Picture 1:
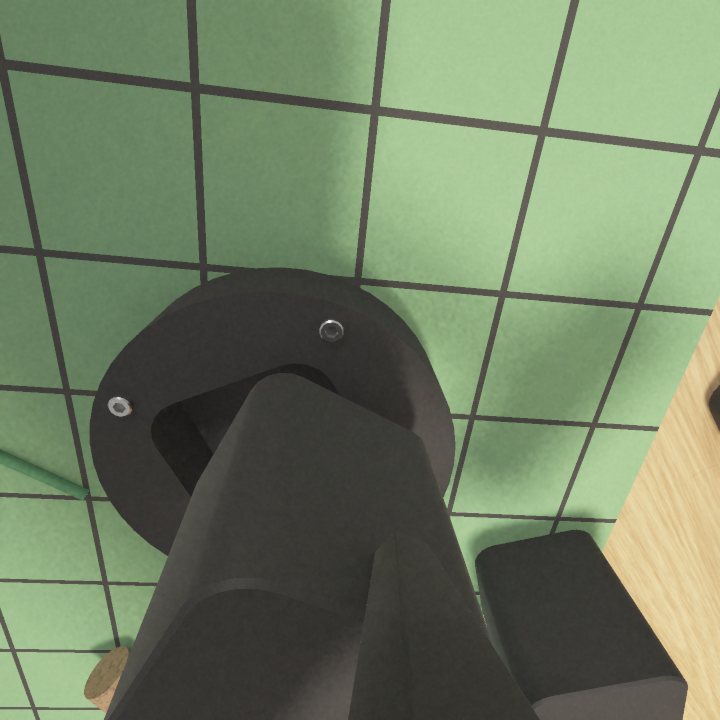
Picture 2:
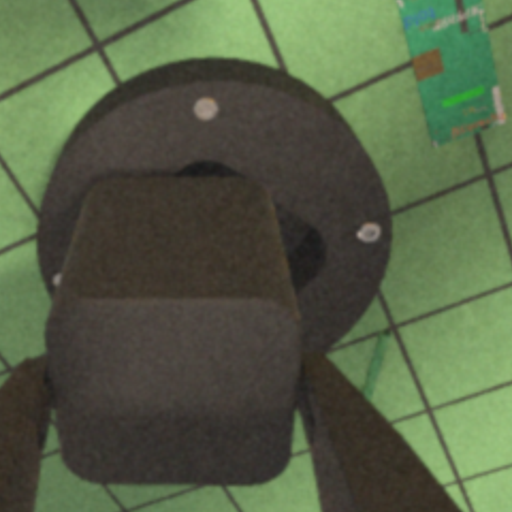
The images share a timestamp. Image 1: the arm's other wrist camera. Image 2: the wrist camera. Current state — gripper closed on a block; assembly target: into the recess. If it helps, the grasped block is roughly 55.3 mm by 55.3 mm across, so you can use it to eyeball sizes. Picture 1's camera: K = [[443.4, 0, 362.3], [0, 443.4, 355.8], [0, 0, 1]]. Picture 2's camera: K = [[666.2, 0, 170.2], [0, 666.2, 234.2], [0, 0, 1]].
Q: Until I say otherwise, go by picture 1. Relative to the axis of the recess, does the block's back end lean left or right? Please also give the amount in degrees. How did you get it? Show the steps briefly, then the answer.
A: Leading end at (310, 474)
50 mm back along its center line: (302, 644)
If it were straight, that would be at (296, 646)
The difference has a component of 5.4 px right
At about 5.17 px/mm, that's 5.4 / 5.17 = 1.0 mm
Its back end leans asin(1.0 / 50) = 1° that way, so its leading end points left
=> Right, 1°
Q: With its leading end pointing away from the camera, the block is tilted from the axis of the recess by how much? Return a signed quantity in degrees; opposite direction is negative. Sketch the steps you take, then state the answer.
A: Leading end at (310, 474)
50 mm back along its center line: (302, 644)
If it were straight, that would be at (296, 646)
The difference has a component of 2.1 px towards the camera
At about 3.31 px/mm, that's 2.1 / 3.31 = 0.6 mm
Its back end leans asin(0.6 / 50) = 1° that way, so its leading end points away from the camera
=> 1
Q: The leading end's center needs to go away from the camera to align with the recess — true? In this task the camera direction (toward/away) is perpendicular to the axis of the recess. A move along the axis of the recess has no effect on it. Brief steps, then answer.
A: Picture 1: leading end at (310, 474), recess at (268, 461)
Picture 2: leading end at (178, 258), recess at (214, 263)
Let g be the gap along the axis, d the offset away from picture 1's camera, and s the offset to the right in picture 1
s ≈ 13.5 mm
In picture 1 it looks 1.6 mm out along the axis: 0.63 g + 0.77 d - 0.06 s = 1.6
In picture 2 it looks -10.7 mm across the axis (right is positive): 0.96 d - 0.27 s = -10.7
Solving: g = 12.8 mm, d = -7.3 mm
=> Yes
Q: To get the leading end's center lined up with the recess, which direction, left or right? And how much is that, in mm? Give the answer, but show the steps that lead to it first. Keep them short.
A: Leading end at (310, 474), recess at (268, 461)
Gap along the axis ≈ 12.7 mm
Pushed straight in, it lands at (313, 448)
Its miss has a component of 42.2 px right
Scale that way ≈ 3.12 px/mm
Offset = 42.2 / 3.12 = 13.5 mm
=> Left, 13.5 mm
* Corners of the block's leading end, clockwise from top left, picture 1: (270, 363), (435, 444), (342, 561), (188, 503)
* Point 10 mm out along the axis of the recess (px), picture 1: (263, 482)
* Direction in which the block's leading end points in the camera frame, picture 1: [-0.07, -0.42, 0.91]
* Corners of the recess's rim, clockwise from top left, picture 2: (200, 144), (344, 249), (226, 362), (88, 277)
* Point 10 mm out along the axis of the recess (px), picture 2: (215, 280)
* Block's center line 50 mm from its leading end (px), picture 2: (175, 364)
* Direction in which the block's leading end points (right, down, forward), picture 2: [0.03, -0.48, 0.88]
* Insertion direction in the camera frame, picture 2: [0.01, -0.49, 0.87]
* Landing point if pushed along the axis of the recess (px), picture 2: (178, 237)
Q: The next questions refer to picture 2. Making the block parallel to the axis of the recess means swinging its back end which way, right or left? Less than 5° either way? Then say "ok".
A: ok
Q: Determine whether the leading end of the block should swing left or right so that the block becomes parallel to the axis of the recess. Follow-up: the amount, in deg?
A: Left, 1°
